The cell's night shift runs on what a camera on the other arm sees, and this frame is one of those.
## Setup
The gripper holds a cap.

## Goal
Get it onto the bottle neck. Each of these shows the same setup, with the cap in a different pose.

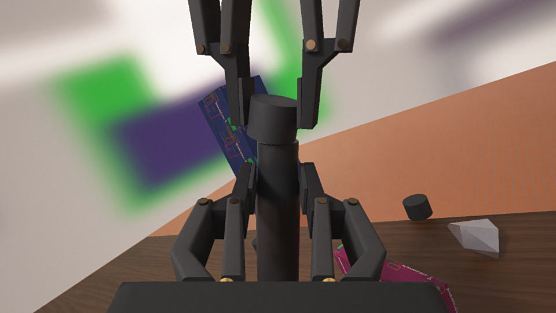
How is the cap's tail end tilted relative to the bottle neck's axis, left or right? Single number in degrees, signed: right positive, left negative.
8
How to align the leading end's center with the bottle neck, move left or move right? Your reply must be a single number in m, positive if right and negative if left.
0.004
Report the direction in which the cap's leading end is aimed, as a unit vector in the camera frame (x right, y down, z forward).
[-0.14, 0.91, 0.39]
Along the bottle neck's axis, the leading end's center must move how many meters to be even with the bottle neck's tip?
0.003 m

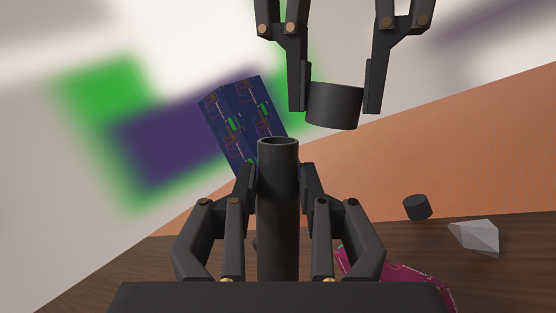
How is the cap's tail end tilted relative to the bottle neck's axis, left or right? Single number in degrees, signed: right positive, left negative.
7
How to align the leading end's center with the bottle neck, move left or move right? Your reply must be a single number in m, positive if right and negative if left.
-0.031
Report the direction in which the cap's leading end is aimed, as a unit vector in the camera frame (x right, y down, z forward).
[-0.12, 0.95, 0.29]
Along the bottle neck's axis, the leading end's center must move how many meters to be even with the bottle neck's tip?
0.012 m

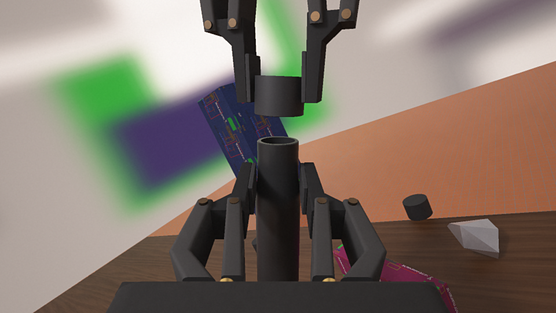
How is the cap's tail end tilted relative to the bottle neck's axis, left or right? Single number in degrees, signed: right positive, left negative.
2
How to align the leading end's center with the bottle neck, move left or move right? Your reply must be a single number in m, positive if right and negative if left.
-0.001
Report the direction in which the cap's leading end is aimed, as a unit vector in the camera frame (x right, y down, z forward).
[-0.03, 0.96, 0.27]
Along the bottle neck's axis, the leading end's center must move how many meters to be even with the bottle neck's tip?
0.016 m

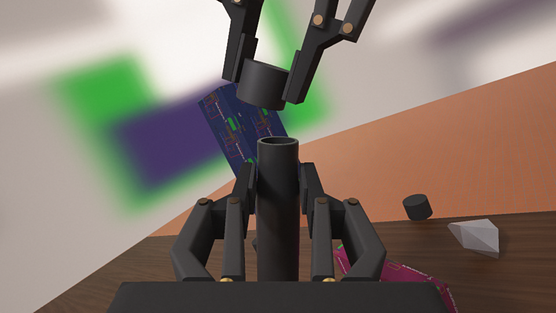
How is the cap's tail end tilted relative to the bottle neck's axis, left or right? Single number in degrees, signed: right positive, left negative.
16
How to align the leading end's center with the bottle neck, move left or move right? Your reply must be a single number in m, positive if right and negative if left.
0.011
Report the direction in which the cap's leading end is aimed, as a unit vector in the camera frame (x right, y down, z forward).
[-0.28, 0.90, 0.34]
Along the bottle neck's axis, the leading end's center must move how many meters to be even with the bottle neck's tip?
0.023 m

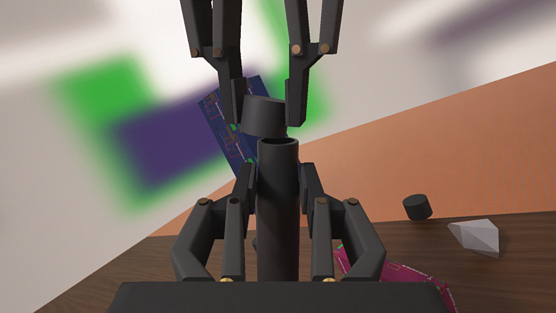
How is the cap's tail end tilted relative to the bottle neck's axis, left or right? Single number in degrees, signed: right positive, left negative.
9
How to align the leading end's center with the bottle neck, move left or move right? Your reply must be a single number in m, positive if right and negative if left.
0.009
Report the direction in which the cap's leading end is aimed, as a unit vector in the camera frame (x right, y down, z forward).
[-0.16, 0.95, 0.27]
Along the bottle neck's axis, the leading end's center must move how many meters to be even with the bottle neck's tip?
0.003 m
